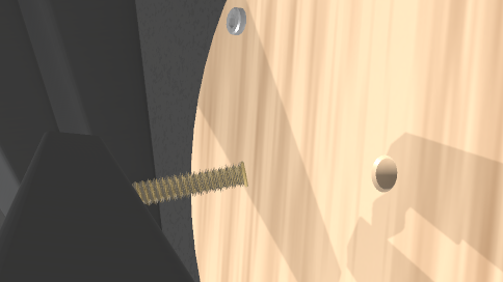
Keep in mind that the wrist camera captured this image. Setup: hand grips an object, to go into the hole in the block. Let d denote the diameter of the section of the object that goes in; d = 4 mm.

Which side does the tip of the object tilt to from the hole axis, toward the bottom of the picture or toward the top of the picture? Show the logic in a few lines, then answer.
Tip at (245, 173)
10 mm back along its center line: (177, 187)
If it were straight, that would be at (183, 173)
The difference has a component of 13.7 px toward the bottom of the picture
At about 6.98 px/mm, that's 13.7 / 6.98 = 2.0 mm
Its back end leans asin(2.0 / 10) = 12° that way, so its tip points toward the top of the picture
Final answer: Up
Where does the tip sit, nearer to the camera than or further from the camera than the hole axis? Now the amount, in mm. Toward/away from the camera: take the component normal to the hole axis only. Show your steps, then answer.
Tip at (245, 173), hole at (384, 173)
Gap along the axis ≈ 24.2 mm
Pushed straight in, it lands at (384, 174)
Its miss has a component of 0.5 px nearer to the camera
Scale that way ≈ 4.52 px/mm
Offset = 0.5 / 4.52 = 0.1 mm
Final answer: Nearer, 0.1 mm
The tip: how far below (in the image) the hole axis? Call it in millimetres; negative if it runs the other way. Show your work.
Tip at (245, 173), hole at (384, 173)
Gap along the axis ≈ 24.2 mm
Pushed straight in, it lands at (384, 174)
Its miss has a component of 0.6 px toward the bottom of the picture
Scale that way ≈ 6.52 px/mm
Offset = 0.6 / 6.52 = 0.1 mm
Final answer: 0.1
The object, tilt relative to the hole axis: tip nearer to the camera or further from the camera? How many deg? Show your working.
If it were straight, the object would be seen about 59° from end-on
It's seen about 89° from end-on
Its back end leans 89 - 59 = 30° further from the camera, so its tip points nearer to the camera
Final answer: Nearer, 30°
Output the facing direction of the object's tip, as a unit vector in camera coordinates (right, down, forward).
[0.96, -0.18, -0.21]
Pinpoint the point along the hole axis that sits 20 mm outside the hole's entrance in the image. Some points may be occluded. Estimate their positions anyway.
(271, 173)
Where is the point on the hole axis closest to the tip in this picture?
(245, 173)
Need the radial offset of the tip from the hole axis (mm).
0.2 mm
